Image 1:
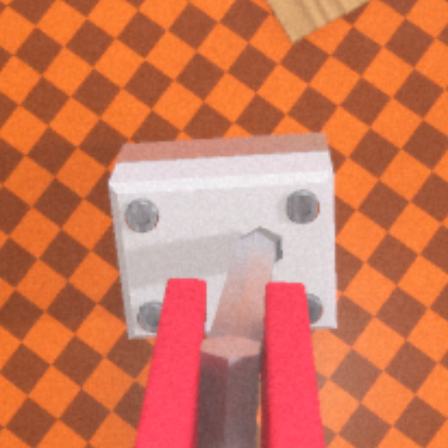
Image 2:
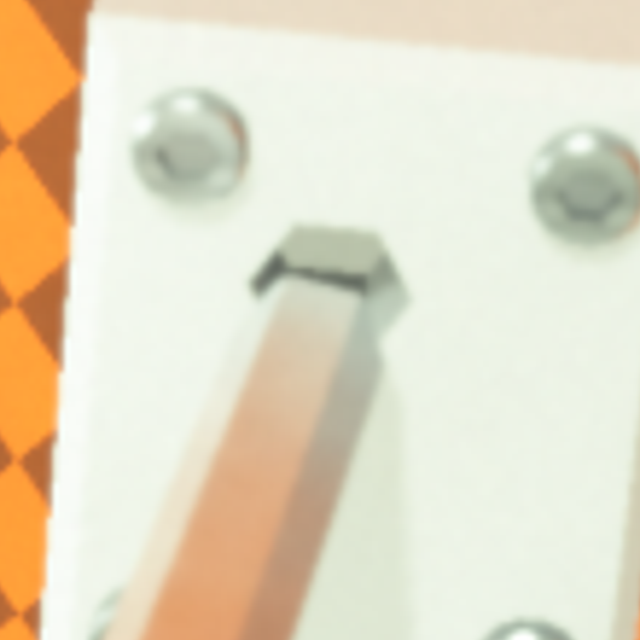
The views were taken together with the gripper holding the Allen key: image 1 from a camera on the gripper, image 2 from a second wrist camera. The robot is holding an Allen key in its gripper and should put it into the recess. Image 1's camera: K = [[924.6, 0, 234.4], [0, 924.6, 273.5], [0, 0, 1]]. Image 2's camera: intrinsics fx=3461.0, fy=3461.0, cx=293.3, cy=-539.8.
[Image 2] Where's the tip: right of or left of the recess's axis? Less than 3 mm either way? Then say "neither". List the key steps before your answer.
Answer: Tip at (313, 337), recess at (330, 292)
Gap along the axis ≈ 3.0 mm
Pushed straight in, it lands at (315, 307)
Its miss has a component of 13.5 px left
Scale that way ≈ 20.03 px/mm
Offset = 13.5 / 20.03 = 0.7 mm
Answer: neither
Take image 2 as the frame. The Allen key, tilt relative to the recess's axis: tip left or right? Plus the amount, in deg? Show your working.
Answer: Tip at (313, 337)
20 mm back along its center line: (224, 574)
If it were straight, that would be at (300, 567)
The difference has a component of 75.7 px left
At about 22.92 px/mm, that's 75.7 / 22.92 = 3.3 mm
Its back end leans asin(3.3 / 20) = 9° that way, so its tip points right
Answer: 9 degrees right
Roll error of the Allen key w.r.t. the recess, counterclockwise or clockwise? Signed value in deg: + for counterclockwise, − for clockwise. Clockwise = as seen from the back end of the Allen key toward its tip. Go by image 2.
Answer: -6
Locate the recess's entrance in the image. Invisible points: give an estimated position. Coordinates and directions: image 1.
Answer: (261, 248)
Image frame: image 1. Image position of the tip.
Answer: (256, 252)
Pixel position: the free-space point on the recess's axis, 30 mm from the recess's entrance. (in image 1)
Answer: (263, 329)
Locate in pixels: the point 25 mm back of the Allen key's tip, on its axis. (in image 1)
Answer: (247, 294)
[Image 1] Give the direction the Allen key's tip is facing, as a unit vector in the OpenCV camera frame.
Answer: [0.07, -0.27, 0.96]
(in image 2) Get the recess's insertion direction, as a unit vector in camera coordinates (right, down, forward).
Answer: [0.04, -0.26, 0.97]
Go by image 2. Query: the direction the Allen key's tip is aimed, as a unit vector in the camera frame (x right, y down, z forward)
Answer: [0.20, -0.28, 0.94]
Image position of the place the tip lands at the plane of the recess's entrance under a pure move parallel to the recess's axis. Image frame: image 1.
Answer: (255, 245)
